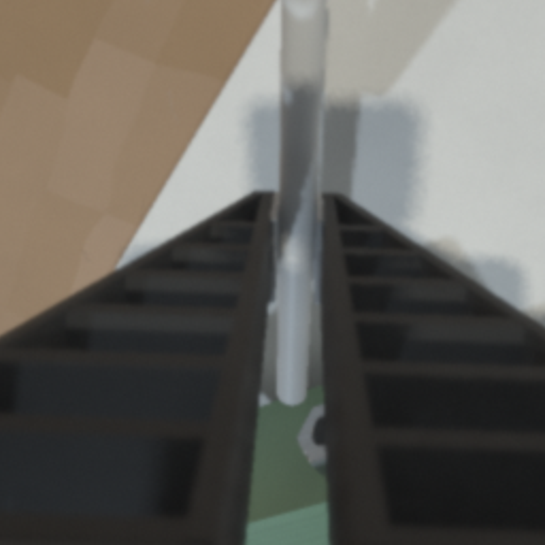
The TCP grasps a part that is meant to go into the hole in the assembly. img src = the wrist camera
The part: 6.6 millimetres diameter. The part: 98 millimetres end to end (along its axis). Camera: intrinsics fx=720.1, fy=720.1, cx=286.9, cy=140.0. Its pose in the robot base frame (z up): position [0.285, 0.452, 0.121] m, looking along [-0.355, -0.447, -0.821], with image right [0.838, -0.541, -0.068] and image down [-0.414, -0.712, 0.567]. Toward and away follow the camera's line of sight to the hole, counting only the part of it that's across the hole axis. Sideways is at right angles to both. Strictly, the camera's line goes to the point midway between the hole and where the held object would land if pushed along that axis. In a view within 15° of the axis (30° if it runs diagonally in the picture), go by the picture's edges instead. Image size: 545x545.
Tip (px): x=291, y=391
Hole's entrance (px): x=326, y=428
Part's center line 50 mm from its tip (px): x=296, y=223
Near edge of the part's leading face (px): x=299, y=403
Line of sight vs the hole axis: 45.1 degrees
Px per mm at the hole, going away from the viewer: 3.3
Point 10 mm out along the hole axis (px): x=302, y=404
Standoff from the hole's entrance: 12 mm
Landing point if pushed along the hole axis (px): x=321, y=422
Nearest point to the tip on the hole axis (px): x=296, y=398
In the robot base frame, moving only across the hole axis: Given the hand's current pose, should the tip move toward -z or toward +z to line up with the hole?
+z
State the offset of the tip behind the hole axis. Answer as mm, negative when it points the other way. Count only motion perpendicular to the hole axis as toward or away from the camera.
3
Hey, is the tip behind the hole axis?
Yes
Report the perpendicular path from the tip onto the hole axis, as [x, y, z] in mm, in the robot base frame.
[1.4, 0.0, 2.1]
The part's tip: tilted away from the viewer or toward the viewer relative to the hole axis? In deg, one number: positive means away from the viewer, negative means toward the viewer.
23.3
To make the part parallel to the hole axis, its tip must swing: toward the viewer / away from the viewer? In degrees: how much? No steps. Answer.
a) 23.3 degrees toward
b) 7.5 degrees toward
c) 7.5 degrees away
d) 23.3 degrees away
a
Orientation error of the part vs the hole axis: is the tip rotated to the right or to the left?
Left
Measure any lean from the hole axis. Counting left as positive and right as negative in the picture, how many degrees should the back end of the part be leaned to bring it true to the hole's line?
25.1°
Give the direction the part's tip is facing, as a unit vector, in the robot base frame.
[-0.56, -0.83, -0.02]
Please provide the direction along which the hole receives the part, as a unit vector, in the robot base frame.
[0.00, -1.00, 0.00]
